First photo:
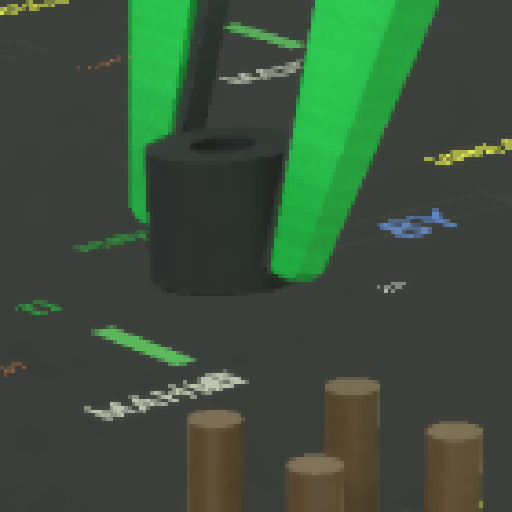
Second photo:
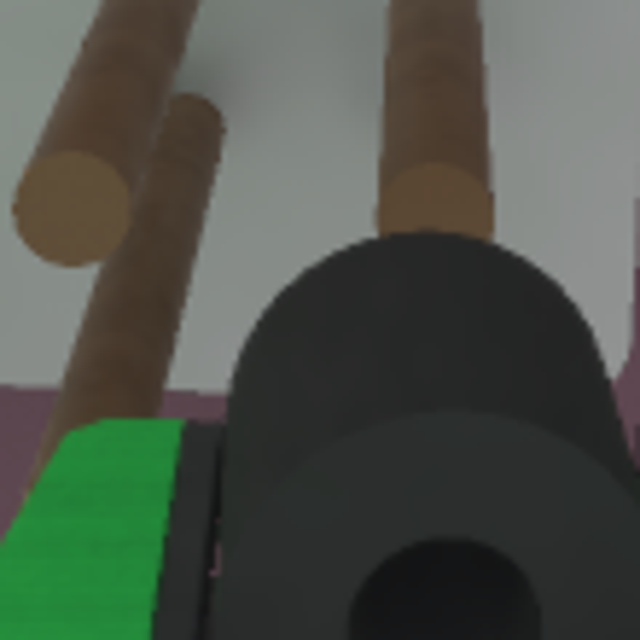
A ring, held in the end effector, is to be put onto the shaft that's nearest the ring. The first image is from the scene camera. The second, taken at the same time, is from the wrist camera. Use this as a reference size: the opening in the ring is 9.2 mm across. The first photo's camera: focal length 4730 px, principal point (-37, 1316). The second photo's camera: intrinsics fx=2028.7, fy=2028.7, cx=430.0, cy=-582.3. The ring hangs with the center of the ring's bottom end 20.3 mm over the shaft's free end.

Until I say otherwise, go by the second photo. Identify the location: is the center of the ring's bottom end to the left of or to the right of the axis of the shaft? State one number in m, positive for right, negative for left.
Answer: -0.0010

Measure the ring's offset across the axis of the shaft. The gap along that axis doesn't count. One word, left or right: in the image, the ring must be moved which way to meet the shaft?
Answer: right

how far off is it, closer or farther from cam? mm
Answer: farther, 1.4 mm

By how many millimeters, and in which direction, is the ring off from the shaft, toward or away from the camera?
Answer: 1.4 mm away from the camera

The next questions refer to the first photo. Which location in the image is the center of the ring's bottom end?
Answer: (228, 277)

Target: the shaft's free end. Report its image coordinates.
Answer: (215, 418)

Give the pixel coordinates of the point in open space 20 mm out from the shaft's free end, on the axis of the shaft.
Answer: (215, 279)

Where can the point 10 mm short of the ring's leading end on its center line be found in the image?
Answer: (225, 204)

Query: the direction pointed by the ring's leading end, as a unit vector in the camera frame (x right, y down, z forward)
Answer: [0.06, 0.90, 0.44]

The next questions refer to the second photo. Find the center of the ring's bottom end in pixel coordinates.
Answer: (418, 414)

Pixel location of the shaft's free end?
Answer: (435, 221)

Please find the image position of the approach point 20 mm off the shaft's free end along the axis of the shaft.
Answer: (436, 387)

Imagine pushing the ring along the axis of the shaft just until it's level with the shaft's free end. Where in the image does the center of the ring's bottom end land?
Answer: (420, 242)

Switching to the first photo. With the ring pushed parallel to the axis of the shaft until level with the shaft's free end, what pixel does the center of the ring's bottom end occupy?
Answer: (227, 418)
